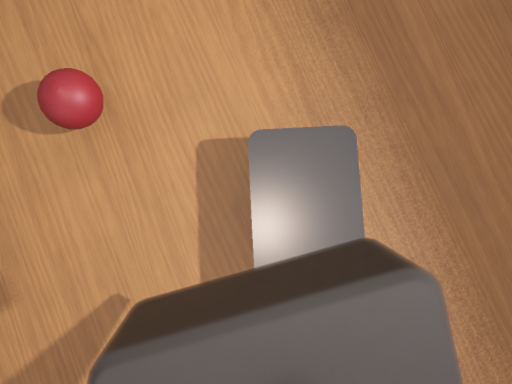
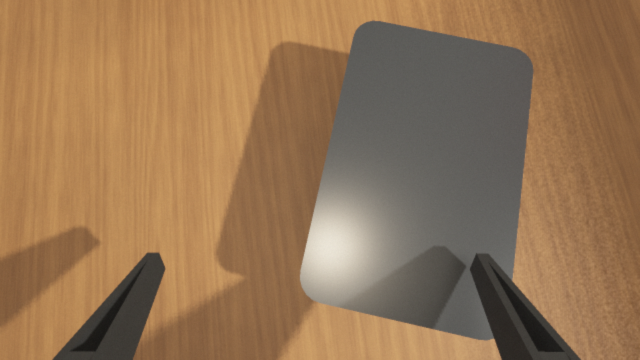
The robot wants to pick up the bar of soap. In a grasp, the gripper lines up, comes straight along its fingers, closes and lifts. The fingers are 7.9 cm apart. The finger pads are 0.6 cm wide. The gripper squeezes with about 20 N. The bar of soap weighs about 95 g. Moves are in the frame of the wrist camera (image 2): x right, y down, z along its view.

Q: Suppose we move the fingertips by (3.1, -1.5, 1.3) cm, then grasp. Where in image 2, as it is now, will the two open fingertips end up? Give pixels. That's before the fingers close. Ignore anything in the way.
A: (287, 199) and (558, 199)

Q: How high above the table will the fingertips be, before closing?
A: 2.1 cm

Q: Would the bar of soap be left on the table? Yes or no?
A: No

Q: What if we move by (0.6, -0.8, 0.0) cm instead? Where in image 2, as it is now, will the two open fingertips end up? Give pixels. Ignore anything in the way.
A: (185, 229) and (495, 229)

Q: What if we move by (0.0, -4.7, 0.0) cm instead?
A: (162, 76) and (472, 78)

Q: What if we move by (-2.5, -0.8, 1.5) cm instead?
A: (101, 223) and (368, 224)

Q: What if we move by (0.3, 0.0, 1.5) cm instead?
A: (195, 249) and (461, 249)
